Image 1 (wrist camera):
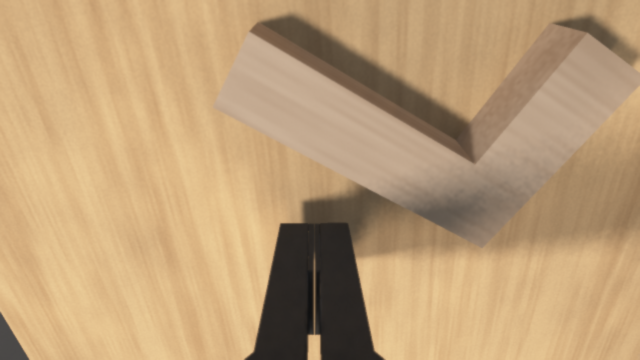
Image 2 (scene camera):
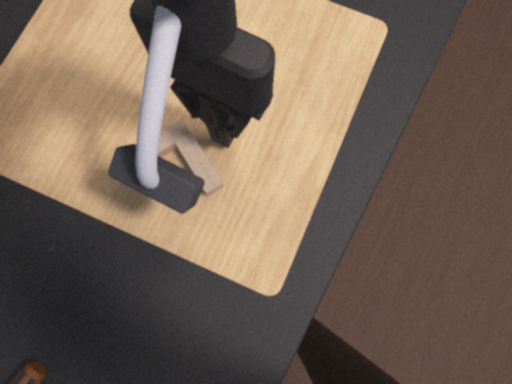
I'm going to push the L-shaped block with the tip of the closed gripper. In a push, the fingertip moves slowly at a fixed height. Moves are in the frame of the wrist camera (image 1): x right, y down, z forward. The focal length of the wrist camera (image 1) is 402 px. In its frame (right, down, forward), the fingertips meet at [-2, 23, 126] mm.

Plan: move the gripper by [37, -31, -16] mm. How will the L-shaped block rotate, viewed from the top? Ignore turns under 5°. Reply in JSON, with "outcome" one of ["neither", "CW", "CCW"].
{"outcome": "CCW"}

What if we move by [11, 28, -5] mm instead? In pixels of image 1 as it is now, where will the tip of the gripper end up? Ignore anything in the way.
[351, 350]

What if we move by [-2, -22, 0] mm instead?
[307, 182]
